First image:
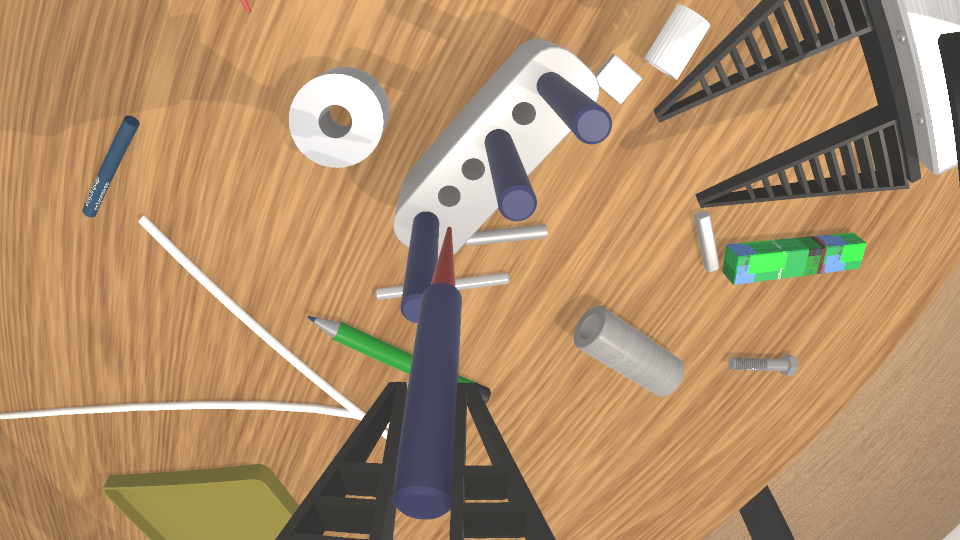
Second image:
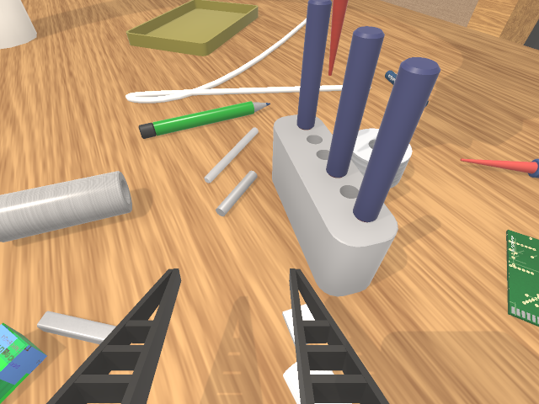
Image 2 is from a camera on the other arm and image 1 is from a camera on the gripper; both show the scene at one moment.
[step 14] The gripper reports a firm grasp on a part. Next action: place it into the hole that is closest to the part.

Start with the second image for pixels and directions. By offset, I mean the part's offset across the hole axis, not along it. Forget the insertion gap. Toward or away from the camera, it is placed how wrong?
Too much toward the camera
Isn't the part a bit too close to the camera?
Yes
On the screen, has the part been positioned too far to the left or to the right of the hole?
It has been positioned too far to the right.
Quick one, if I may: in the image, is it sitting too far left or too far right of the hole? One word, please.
right
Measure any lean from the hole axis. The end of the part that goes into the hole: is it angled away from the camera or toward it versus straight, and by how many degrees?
Toward the camera, 4°
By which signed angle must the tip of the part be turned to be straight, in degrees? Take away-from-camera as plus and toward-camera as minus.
+4°
